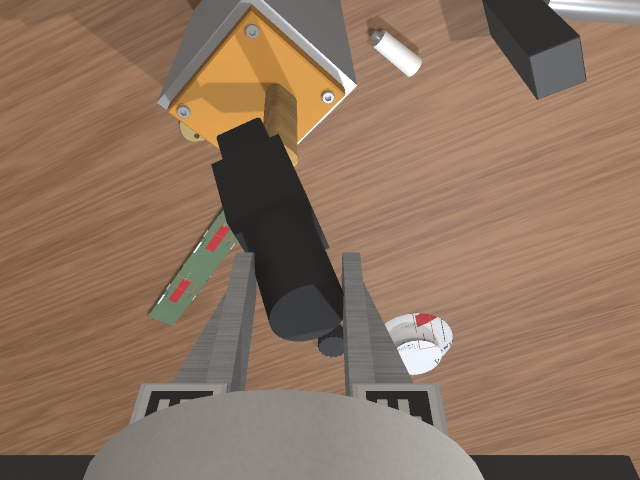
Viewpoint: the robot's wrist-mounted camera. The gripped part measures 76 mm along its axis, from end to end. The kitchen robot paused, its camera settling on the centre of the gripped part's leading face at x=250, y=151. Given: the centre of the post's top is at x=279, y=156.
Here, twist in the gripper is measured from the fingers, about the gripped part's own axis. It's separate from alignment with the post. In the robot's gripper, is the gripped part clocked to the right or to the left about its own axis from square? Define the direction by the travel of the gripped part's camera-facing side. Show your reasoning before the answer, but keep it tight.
Across its leading end, its midline runs from x=229, y=161 to x=272, y=142
Square in the fingers, that would run from x=227, y=155 to x=273, y=148
So it's rolled about 18° to the left
Answer: left
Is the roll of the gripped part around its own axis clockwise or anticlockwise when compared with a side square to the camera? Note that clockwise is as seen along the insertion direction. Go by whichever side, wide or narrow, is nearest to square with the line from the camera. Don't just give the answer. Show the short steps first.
Across its leading end, its midline runs from x=229, y=161 to x=272, y=142
Square to the camera, that would run from x=228, y=159 to x=272, y=144
So it's rolled about 6° anticlockwise
Answer: anticlockwise
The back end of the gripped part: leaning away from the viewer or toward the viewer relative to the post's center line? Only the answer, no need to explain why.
away
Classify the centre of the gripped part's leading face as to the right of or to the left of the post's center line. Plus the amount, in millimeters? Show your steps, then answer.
Leading end at x=250, y=151, post at x=279, y=156
Gap along the axis ≈ 13.2 mm
Pushed straight on, it lands at x=252, y=133
Its miss has a component of 28.5 px to the left
Scale that way ≈ 2.76 px/mm
Offset = 28.5 / 2.76 = 10.3 mm
Answer: 10.3 mm left
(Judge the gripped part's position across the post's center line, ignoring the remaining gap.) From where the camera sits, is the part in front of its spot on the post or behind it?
in front
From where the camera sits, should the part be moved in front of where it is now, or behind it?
behind
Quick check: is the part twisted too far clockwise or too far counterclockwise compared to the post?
clockwise
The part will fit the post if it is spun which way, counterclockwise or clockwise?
counterclockwise
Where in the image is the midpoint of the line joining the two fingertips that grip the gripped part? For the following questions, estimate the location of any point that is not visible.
x=298, y=264
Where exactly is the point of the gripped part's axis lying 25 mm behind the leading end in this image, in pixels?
x=266, y=195
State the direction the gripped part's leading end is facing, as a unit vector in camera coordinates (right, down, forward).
[-0.28, -0.66, 0.70]
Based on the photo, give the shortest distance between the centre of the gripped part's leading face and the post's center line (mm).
13.4
